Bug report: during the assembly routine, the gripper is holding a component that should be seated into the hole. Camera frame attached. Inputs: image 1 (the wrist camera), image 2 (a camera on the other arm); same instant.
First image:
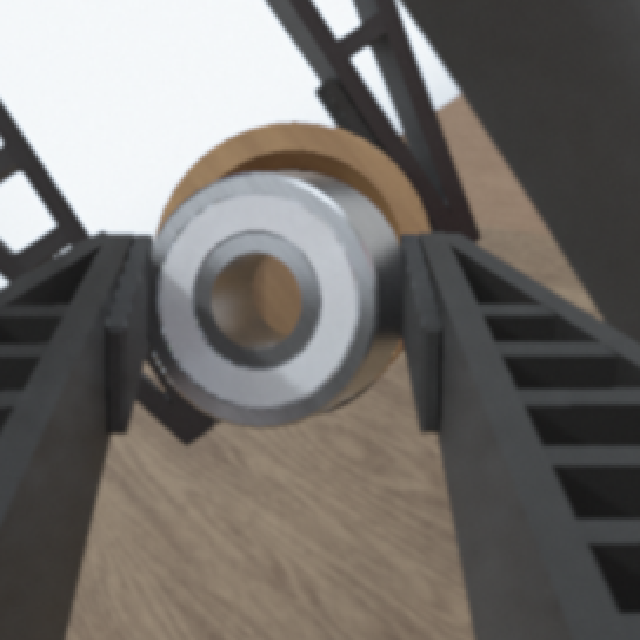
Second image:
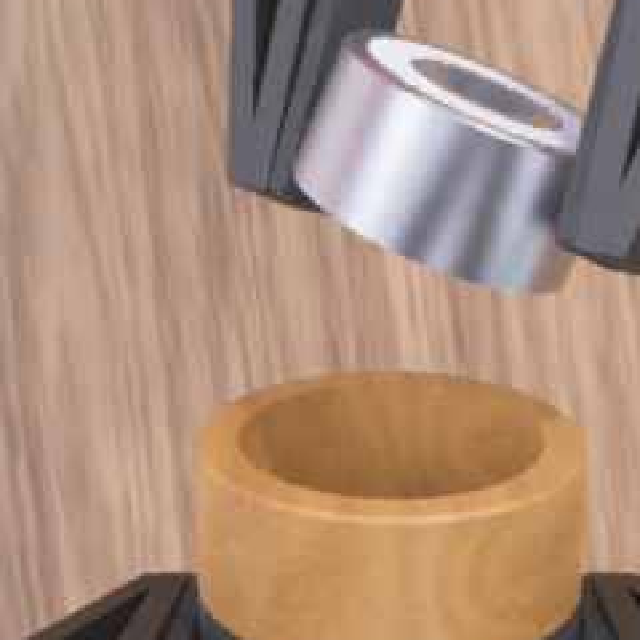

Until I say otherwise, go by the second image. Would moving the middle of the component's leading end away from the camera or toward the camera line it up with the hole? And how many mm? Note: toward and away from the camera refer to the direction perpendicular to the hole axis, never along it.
4.1 mm toward
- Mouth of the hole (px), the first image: (293, 258)
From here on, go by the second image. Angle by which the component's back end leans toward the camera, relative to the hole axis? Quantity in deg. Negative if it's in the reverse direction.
2
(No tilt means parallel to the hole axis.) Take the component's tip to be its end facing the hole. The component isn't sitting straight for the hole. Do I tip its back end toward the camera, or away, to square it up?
Away
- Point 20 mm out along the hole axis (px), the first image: (293, 229)
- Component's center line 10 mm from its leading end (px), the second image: (484, 97)
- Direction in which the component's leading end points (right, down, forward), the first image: [0.30, 0.08, 0.95]
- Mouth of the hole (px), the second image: (391, 436)
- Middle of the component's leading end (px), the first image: (294, 290)
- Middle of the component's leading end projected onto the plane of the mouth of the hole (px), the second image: (426, 416)
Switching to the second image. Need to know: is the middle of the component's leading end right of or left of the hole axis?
Right
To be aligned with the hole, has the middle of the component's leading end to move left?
Yes
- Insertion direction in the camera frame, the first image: [-0.03, 0.27, 0.96]
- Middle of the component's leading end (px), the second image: (430, 221)
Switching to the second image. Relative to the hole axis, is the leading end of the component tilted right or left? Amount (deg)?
22° left
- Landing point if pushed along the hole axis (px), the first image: (294, 307)
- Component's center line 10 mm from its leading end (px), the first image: (257, 299)
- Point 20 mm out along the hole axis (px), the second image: (395, 172)
